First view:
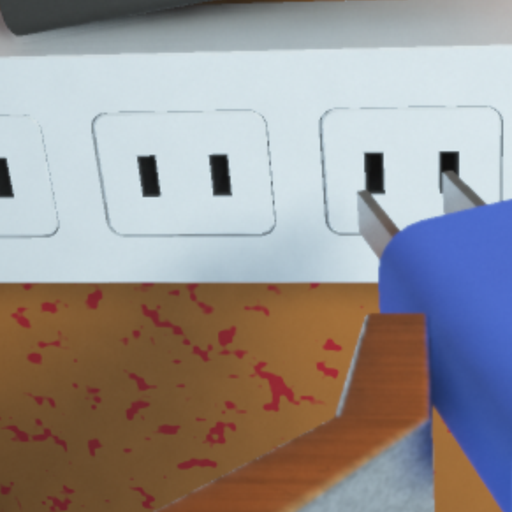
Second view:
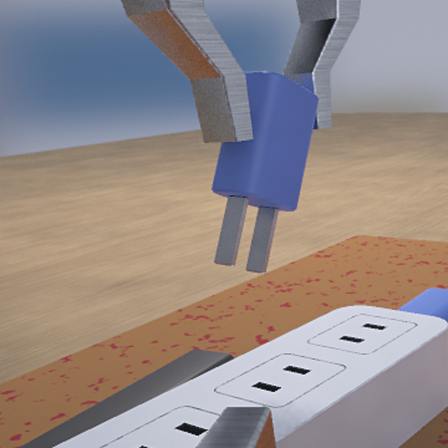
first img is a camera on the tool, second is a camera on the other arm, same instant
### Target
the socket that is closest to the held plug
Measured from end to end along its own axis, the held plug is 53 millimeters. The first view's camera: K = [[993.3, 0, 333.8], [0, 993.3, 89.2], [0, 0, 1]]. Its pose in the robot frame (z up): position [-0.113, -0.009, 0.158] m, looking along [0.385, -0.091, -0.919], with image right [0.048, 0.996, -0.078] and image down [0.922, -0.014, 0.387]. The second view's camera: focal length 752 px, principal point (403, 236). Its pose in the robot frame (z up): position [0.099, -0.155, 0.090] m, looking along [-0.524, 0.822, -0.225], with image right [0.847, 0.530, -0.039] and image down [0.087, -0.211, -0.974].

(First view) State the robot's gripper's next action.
Tilt the held plug's rear end 24° to the left, pivoting on its tip. Move the held plug 1.0 mm to the right and 11.6 mm away from the viewer. Then guide it straight in.
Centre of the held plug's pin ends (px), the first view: (404, 199)
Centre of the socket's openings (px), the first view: (411, 173)
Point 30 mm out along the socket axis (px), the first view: (410, 270)
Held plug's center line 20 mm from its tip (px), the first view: (469, 274)
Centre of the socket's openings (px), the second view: (282, 378)
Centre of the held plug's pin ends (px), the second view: (240, 268)
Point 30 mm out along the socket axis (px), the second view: (273, 273)
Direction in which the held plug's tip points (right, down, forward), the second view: [-0.18, 0.98, -0.12]
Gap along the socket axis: 30.1 mm
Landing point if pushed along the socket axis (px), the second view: (249, 371)
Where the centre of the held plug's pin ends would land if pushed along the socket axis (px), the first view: (407, 111)
